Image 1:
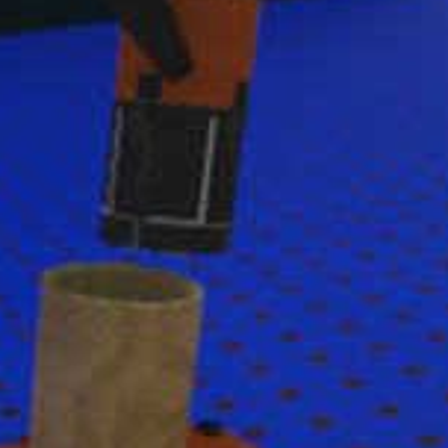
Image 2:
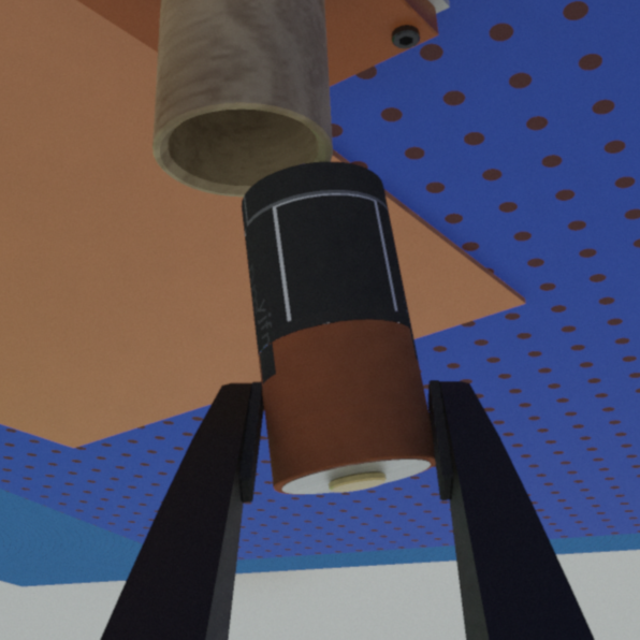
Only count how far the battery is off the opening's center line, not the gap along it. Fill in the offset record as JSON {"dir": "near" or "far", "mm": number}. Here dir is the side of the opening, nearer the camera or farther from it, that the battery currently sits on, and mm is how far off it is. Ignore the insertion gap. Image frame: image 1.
{"dir": "far", "mm": 11.3}
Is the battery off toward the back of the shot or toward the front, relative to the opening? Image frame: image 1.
Toward the back
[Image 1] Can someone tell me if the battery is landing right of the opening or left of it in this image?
It's landing right of it.
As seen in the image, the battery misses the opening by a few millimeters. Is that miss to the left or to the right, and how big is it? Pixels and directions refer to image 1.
To the right, 7.3 mm
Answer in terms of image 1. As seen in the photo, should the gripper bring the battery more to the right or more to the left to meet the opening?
It should bring it more to the left.
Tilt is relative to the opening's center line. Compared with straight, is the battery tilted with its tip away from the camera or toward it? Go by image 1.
It's tilted with its tip toward the camera.
